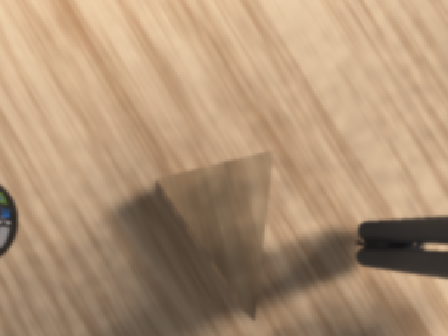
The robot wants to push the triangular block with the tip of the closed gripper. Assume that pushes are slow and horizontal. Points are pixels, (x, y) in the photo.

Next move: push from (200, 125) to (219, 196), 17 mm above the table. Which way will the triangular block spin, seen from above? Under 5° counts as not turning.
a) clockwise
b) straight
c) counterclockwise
b
